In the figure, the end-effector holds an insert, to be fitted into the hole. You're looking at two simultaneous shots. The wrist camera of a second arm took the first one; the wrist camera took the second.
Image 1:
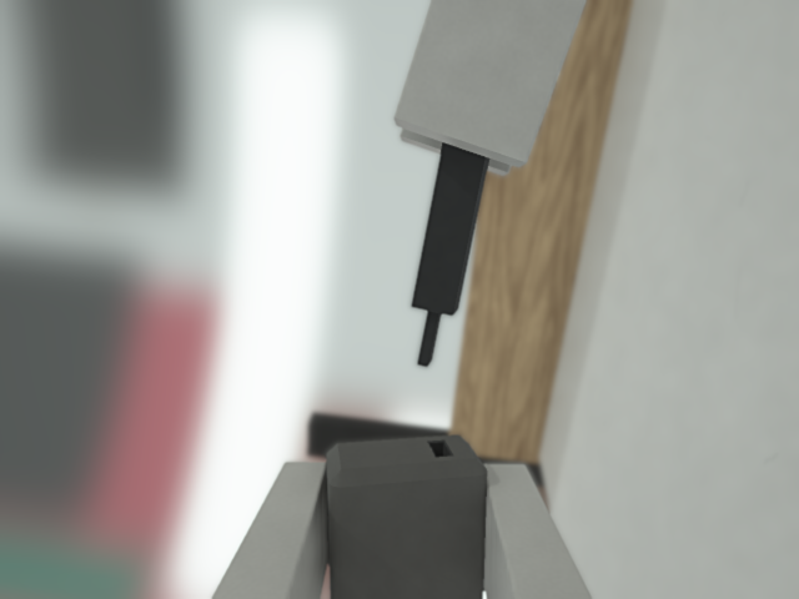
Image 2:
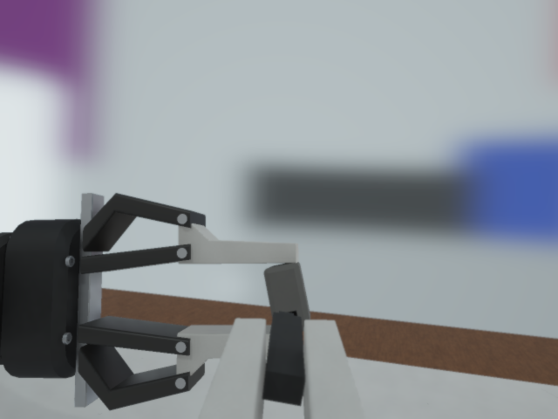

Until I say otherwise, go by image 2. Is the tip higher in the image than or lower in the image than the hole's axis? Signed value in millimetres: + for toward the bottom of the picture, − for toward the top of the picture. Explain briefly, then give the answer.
Tip at x=285, y=314, hole at x=289, y=316
Gap along the axis ≈ 16.8 mm
Pushed straight in, it lands at x=287, y=308
Its miss has a component of 7.4 px toward the top of the picture
Scale that way ≈ 2.43 px/mm
Offset = 7.4 / 2.43 = 3.0 mm
So: -3.0

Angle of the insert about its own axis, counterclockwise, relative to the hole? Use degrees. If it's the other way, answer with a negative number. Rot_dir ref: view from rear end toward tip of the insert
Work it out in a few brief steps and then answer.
Across its tip, its midline runs from x=278, y=313 to x=293, y=315
Matched to the hole, that would run from x=278, y=316 to x=293, y=313
So it's rolled about 22° clockwise
So: -22

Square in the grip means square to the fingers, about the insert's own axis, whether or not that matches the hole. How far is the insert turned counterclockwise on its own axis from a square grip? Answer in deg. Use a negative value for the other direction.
-9

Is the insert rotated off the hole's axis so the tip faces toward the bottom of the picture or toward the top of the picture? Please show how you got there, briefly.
Tip at x=285, y=314
50 mm back along its center line: x=284, y=380
If it were straight, that would be at x=275, y=344
The difference has a component of 37.2 px toward the bottom of the picture
At about 4.0 px/mm, that's 37.2 / 4.0 = 9.3 mm
Its rear end leans asin(9.3 / 50) = 11° that way, so its tip points toward the top of the picture
So: Up
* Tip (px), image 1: x=424, y=363
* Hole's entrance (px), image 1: x=440, y=448
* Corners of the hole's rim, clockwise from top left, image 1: x=428, y=441, x=443, y=440, x=451, y=455, x=436, y=456
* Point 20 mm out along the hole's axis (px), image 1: x=441, y=345
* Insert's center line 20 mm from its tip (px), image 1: x=446, y=256
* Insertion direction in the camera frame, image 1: [0.00, 0.98, 0.18]
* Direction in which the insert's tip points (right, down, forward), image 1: [-0.19, 0.97, 0.14]
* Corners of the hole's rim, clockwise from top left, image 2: x=280, y=314, x=296, y=311, x=297, y=318, x=282, y=320
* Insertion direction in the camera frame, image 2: [0.06, 0.10, 0.99]
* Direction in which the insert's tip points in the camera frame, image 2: [0.02, -0.08, 1.00]
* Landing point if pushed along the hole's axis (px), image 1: x=424, y=449
